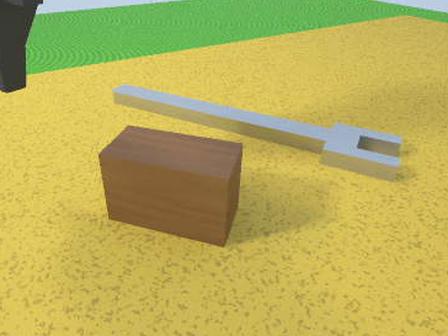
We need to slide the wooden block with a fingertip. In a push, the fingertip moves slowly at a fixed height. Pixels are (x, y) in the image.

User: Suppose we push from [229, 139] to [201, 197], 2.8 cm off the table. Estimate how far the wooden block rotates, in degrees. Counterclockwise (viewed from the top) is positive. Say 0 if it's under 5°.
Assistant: -45
